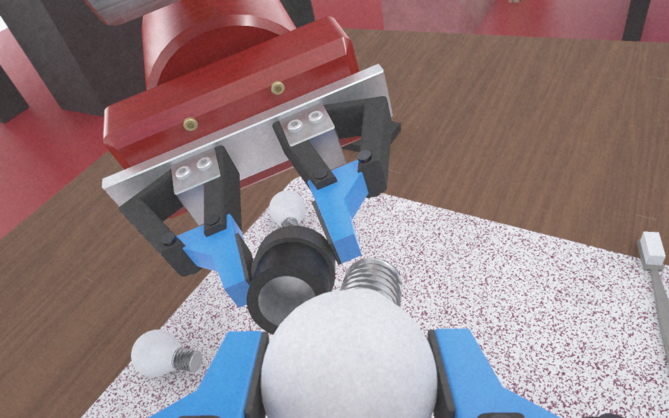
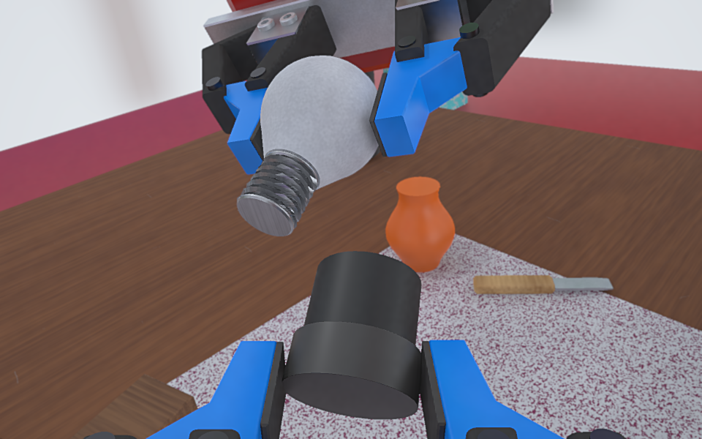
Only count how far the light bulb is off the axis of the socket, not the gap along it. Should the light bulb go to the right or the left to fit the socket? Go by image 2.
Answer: It should go to the right.
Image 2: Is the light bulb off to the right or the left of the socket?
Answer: It's off to the left.
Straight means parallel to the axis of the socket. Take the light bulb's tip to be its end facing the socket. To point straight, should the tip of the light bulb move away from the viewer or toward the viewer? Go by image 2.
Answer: toward
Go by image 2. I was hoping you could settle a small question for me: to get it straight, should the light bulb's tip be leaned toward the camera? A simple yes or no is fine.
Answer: Yes
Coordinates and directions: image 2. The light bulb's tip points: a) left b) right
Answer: a
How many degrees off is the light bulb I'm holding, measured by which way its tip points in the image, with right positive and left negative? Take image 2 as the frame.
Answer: -12°
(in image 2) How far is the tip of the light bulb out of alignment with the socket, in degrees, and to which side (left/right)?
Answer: 12 degrees, left
